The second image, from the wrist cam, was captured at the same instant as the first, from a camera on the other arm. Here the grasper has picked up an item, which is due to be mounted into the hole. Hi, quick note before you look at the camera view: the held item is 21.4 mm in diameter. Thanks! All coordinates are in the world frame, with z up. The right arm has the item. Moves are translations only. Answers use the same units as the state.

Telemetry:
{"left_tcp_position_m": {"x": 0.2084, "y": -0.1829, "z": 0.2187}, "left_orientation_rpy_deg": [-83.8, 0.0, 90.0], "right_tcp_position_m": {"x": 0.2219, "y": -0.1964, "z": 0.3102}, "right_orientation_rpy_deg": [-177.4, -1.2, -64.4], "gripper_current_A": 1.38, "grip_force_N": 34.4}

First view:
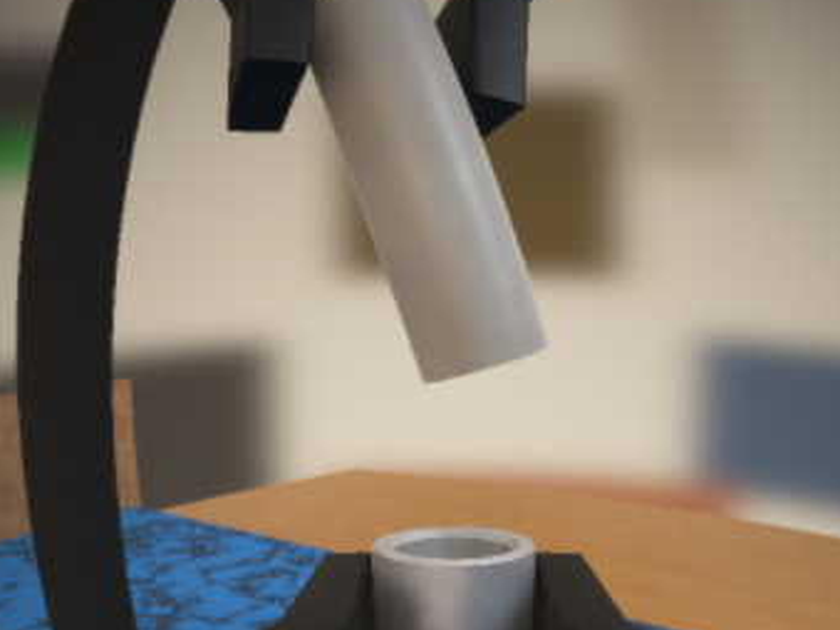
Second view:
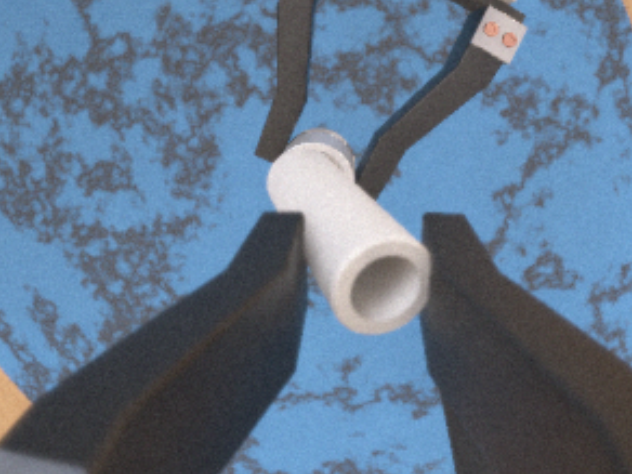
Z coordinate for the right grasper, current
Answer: 0.3102 m

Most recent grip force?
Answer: 34.4 N

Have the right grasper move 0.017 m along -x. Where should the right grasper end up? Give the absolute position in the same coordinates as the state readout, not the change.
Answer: {"x": 0.2049, "y": -0.1964, "z": 0.3102}
